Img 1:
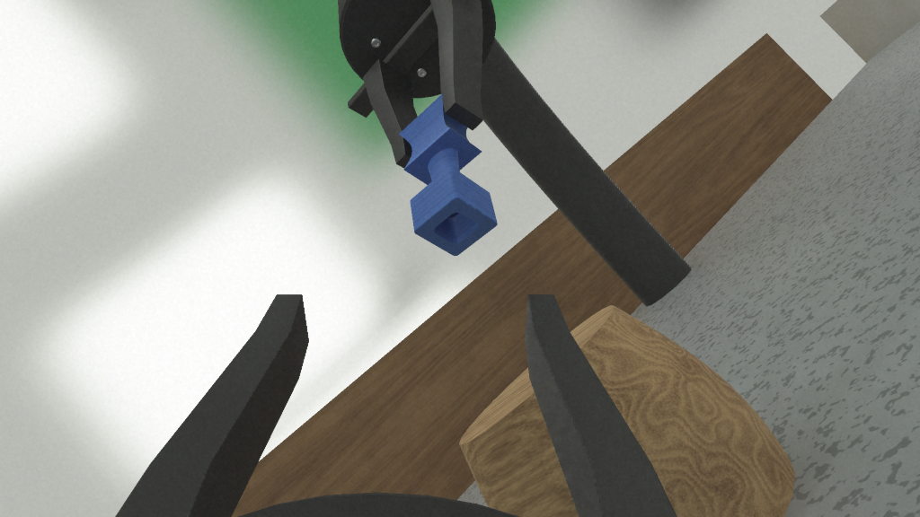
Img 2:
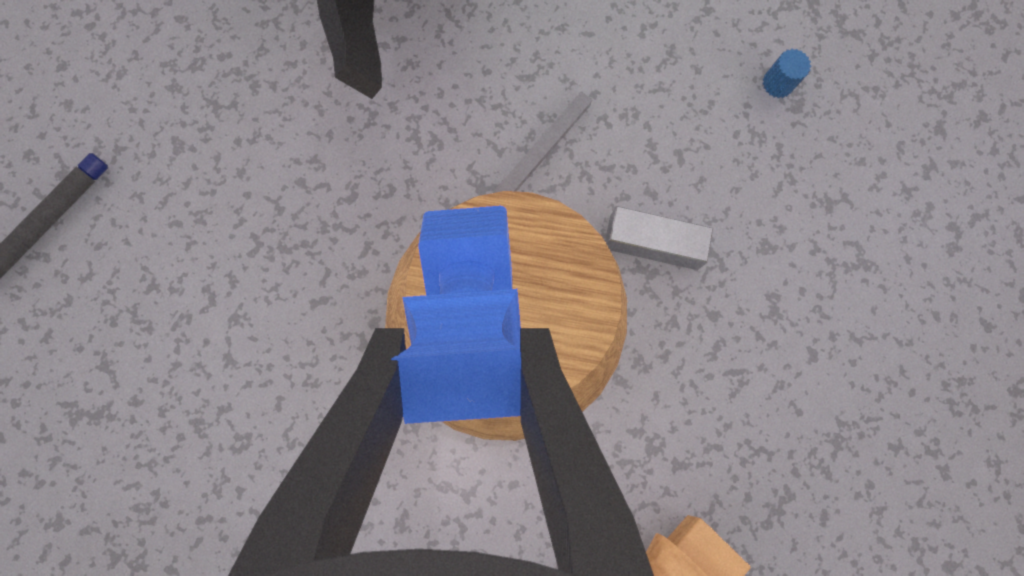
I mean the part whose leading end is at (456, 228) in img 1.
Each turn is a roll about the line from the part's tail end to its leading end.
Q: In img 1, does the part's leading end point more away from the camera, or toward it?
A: Toward
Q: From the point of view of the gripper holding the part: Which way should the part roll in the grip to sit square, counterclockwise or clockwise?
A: Clockwise
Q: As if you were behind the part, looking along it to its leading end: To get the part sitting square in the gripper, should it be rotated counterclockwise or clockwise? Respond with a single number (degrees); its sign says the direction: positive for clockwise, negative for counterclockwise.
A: +4.5
